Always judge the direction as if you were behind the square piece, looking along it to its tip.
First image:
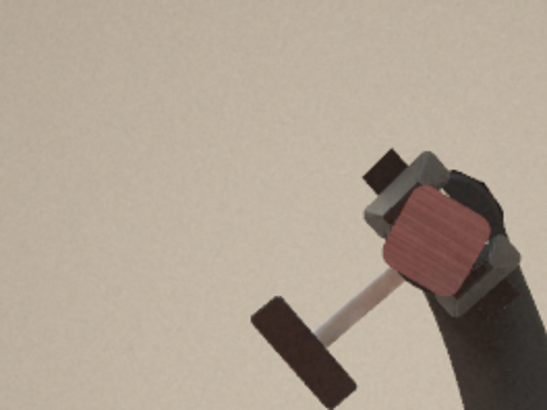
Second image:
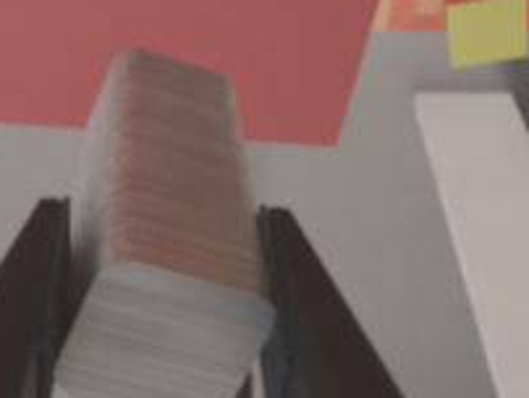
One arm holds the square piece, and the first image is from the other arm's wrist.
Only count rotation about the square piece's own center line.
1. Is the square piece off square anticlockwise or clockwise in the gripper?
Clockwise
